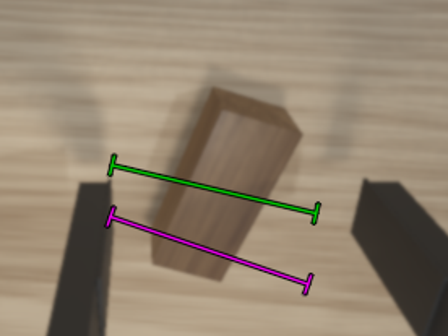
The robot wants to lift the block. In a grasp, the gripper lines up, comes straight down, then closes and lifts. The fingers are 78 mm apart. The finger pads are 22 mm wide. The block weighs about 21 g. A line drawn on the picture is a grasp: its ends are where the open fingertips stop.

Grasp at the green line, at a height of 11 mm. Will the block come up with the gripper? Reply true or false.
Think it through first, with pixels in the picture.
Open fingertips: (112, 165) and (315, 213)
Way in: clear.
The fingers overlap it by 8 mm from their tips.
Width at the pads: 28 mm
Once gripped, the pads press on it head-on.
Weight: about 21 g
Center of mass: (217, 187), 0 mm horizontally from the middle of where it's gripped
The pads can hold that.
Answer: true
